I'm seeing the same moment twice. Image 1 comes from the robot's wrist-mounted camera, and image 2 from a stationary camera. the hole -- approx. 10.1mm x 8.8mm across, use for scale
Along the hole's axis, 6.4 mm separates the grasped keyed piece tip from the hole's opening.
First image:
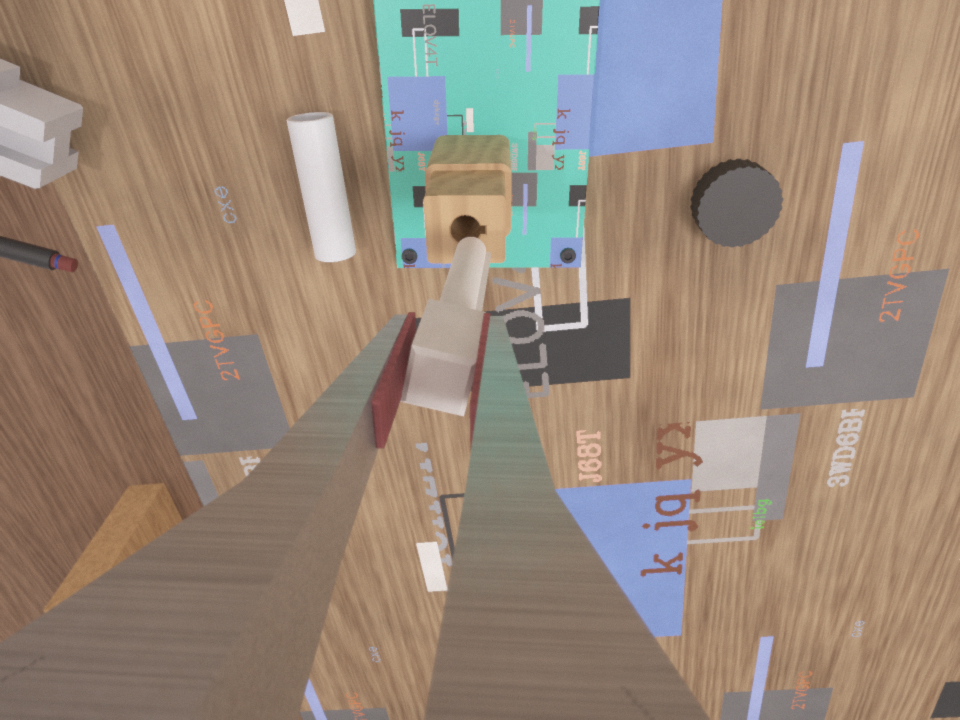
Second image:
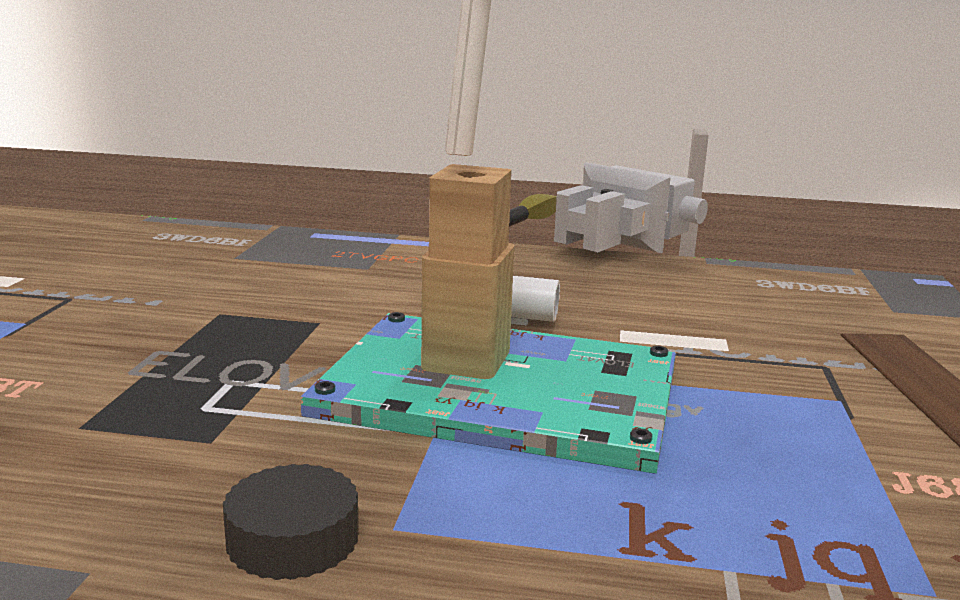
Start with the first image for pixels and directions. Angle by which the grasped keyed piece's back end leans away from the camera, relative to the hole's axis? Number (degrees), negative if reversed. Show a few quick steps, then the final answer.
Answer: If it were straight, the grasped keyed piece would be seen about 23° from end-on
It's seen about 18° from end-on
Its back end leans 23 - 18 = 5° towards the camera, so its tip points away from the camera
Final answer: -5
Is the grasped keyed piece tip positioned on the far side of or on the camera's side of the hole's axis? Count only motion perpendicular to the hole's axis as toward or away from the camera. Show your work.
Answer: The first image: tip at (471, 251), hole at (465, 230)
The second image: tip at (458, 153), hole at (471, 173)
Let g be the gap along the axis, d the offset away from the first image's camera, and s the offset to the right in the first image
s ≈ 2.3 mm
In the first image it looks 5.5 mm out along the axis: 0.36 g + 0.93 d - 0.02 s = 5.5
In the second image it looks 6.1 mm out along the axis: 0.98 g + 0.08 d - 0.19 s = 6.1
Solving: g = 6.4 mm, d = 3.5 mm
Final answer: far side
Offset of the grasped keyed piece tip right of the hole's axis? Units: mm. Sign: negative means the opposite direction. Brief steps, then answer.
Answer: Tip at (471, 251), hole at (465, 230)
Gap along the axis ≈ 6.4 mm
Pushed straight in, it lands at (472, 242)
Its miss has a component of 7.9 px right
Scale that way ≈ 3.45 px/mm
Offset = 7.9 / 3.45 = 2.3 mm
Final answer: 2.3
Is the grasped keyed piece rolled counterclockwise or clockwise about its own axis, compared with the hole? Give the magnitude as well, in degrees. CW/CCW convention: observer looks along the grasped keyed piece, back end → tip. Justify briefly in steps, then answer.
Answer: Across its tip, its midline runs from (454, 247) to (488, 255)
Matched to the hole, that would run from (453, 251) to (488, 251)
So it's rolled about 14° clockwise
Final answer: clockwise, 14°
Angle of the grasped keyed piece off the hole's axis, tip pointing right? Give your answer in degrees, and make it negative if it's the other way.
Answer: 3
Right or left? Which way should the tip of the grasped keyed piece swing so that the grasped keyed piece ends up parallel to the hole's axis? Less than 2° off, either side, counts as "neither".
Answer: left
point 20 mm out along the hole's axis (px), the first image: (462, 257)
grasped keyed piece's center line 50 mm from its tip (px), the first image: (453, 322)
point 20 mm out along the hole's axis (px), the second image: (473, 107)
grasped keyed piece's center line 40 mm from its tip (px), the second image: (474, 16)
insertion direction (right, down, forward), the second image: [-0.03, 0.94, 0.34]
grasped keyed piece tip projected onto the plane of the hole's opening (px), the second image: (458, 173)
